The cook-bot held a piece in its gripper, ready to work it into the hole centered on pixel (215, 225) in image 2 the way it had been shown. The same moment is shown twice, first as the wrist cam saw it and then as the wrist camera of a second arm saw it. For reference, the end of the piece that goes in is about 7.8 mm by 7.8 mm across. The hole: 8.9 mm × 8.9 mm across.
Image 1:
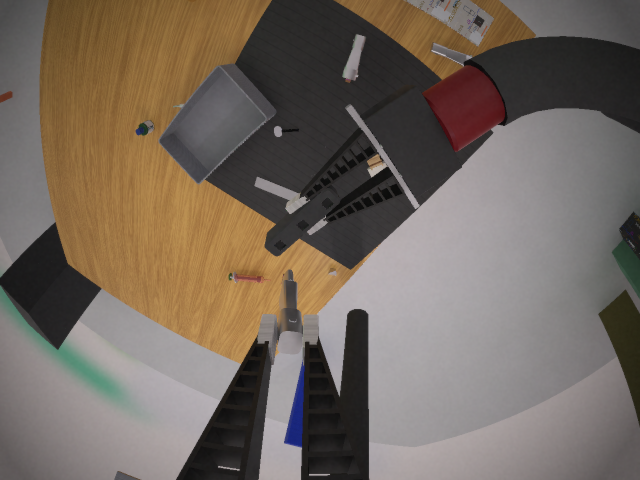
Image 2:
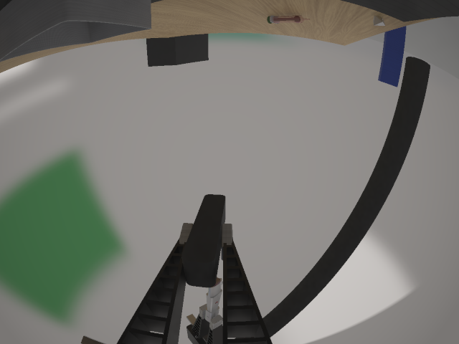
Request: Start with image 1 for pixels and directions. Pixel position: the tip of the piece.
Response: (287, 278)
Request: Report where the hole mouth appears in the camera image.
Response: (280, 245)
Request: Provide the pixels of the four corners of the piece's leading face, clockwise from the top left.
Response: (283, 273), (293, 274), (291, 283), (281, 281)
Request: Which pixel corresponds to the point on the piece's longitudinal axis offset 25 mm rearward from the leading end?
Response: (288, 294)
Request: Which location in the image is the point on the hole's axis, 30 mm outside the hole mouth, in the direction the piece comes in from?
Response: (278, 261)
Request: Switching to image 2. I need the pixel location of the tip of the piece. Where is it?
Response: (215, 279)
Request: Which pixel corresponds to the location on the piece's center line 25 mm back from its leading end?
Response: (214, 293)
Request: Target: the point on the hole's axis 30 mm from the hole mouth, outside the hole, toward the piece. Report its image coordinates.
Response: (216, 248)
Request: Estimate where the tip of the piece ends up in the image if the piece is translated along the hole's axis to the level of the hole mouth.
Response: (214, 233)
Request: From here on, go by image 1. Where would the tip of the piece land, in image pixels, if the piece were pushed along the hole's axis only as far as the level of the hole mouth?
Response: (289, 238)
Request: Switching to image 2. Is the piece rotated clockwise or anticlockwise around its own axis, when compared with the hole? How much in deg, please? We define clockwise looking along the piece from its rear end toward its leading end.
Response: Unclear from this view: somewhere between 5 degrees anticlockwise and 37 degrees anticlockwise. I'd look again from closer, or from another side.
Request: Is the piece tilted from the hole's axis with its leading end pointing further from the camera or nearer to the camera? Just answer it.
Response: Further
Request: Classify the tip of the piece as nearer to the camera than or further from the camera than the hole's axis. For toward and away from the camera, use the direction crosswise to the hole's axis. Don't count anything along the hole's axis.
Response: Nearer
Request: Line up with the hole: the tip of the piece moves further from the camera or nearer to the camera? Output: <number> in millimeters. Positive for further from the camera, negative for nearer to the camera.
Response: 12
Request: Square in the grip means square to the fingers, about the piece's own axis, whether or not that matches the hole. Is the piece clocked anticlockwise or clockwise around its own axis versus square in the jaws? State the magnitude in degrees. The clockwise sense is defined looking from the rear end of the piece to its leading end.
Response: Can't tell exactly from this view: somewhere between 39 degrees clockwise and 6 degrees clockwise. I'd look again from closer, or from another side.
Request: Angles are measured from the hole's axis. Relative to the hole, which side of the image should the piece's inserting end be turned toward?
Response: Left
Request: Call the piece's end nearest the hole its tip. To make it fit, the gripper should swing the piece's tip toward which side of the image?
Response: Left
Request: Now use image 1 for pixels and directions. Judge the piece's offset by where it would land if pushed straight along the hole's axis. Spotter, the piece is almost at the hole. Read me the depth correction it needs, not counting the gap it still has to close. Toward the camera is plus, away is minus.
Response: -9 mm
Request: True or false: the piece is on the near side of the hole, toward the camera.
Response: True
